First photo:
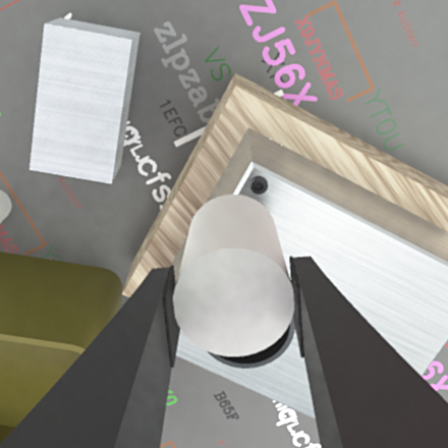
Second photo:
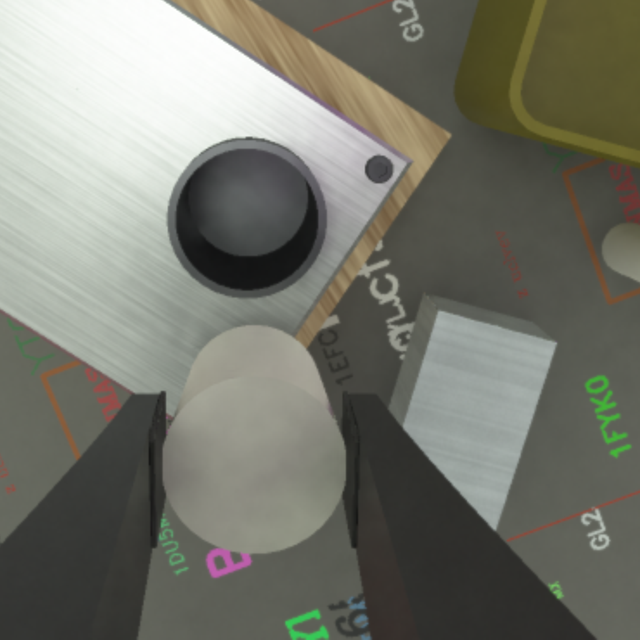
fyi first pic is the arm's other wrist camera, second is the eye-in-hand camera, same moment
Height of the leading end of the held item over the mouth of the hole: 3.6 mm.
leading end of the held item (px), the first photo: (233, 235)
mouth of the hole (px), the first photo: (246, 326)
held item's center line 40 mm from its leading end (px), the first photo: (233, 301)
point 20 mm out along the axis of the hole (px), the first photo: (247, 362)
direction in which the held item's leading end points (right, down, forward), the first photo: [-0.01, -0.29, 0.96]
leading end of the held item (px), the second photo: (254, 390)
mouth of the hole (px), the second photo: (247, 220)
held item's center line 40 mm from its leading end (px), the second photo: (254, 463)
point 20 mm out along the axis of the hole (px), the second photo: (246, 234)
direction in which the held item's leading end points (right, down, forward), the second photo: [0.00, -0.14, 0.99]
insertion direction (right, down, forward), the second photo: [0.00, -0.14, 0.99]
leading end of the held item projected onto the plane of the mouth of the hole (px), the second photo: (254, 384)
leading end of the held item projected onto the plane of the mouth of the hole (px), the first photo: (233, 230)
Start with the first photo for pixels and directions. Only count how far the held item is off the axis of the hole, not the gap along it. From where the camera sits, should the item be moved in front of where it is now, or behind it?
behind
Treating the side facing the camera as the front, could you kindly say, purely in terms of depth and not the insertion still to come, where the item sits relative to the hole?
In front of it
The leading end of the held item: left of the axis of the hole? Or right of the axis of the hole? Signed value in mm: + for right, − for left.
-3.3
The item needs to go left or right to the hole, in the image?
Right
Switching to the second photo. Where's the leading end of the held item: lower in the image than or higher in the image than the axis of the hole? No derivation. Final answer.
lower
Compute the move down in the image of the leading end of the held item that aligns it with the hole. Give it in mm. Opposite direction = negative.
-34.5
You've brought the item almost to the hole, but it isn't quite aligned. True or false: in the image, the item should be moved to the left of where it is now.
True
